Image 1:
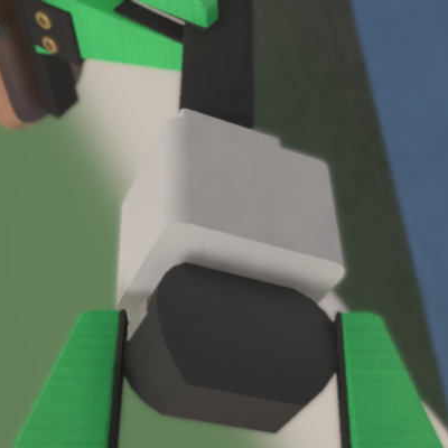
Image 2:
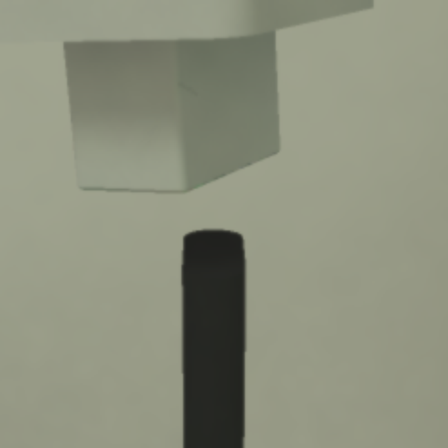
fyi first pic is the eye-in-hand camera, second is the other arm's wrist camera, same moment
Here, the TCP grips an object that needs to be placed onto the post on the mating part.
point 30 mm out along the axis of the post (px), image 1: (212, 239)

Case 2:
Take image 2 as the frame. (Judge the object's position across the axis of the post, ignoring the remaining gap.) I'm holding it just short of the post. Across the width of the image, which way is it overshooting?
To the left.

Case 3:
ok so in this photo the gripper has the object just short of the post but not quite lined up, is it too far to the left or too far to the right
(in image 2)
too far to the left
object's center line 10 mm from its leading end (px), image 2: (176, 61)
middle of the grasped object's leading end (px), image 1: (220, 141)

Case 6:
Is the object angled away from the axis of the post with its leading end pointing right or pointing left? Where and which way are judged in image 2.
right

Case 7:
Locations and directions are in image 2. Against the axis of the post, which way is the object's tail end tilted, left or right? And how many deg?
left, 3.5 degrees
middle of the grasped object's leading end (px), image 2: (184, 170)
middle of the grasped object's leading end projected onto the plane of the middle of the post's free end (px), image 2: (185, 248)

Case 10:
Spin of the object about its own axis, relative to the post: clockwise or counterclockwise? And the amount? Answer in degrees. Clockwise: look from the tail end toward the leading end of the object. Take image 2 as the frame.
clockwise, 26.3 degrees
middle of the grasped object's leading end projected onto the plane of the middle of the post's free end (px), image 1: (221, 114)
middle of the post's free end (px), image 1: (216, 123)

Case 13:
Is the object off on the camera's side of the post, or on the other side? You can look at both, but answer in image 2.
the other side

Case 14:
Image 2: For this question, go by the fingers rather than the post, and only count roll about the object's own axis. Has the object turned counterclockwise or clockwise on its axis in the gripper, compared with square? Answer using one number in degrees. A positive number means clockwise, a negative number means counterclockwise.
24.3
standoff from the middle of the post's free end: 7.6 mm
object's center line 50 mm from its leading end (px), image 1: (231, 355)
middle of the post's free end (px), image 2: (213, 252)

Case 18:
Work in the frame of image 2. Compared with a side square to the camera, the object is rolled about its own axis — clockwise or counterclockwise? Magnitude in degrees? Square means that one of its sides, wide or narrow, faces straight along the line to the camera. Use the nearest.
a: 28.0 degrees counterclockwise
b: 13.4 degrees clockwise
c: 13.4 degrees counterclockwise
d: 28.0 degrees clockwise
d

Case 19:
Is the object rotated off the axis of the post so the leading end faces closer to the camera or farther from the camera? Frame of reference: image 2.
closer

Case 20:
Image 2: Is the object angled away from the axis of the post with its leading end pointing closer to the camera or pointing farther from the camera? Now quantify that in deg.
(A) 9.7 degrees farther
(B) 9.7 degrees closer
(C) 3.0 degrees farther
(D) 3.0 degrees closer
D
